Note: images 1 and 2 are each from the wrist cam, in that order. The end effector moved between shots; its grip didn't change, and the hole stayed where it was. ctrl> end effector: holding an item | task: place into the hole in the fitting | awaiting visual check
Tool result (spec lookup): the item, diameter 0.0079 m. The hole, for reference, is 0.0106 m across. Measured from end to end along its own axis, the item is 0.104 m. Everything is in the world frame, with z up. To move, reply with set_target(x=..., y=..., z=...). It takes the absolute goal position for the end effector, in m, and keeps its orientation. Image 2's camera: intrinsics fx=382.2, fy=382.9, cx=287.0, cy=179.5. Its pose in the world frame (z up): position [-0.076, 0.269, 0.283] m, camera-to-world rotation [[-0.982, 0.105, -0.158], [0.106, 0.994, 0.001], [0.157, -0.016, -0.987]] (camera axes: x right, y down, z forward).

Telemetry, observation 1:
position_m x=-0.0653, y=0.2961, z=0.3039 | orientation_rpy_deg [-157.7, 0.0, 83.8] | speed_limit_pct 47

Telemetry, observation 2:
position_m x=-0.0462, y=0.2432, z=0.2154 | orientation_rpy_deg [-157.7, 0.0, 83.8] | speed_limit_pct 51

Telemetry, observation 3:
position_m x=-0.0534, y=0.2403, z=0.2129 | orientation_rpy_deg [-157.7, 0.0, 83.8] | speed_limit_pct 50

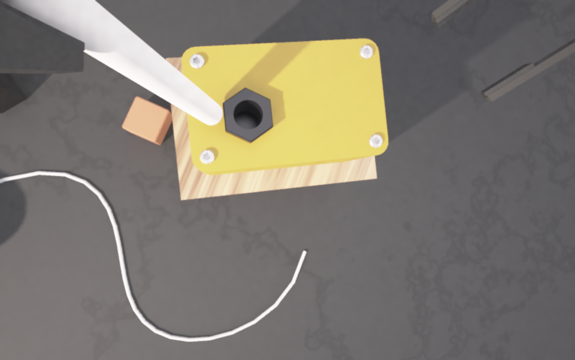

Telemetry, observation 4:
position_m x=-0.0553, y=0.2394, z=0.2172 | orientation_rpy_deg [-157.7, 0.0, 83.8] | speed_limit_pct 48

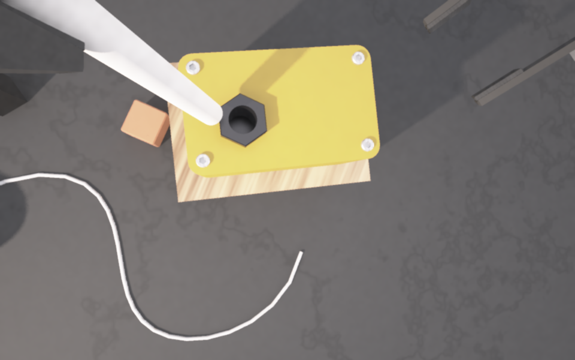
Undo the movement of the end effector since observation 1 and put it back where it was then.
set_target(x=-0.0653, y=0.2961, z=0.3039)

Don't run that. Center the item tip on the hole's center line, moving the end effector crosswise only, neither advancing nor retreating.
set_target(x=-0.0663, y=0.2411, z=0.2172)

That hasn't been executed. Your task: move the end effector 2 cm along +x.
set_target(x=-0.0353, y=0.2394, z=0.2172)
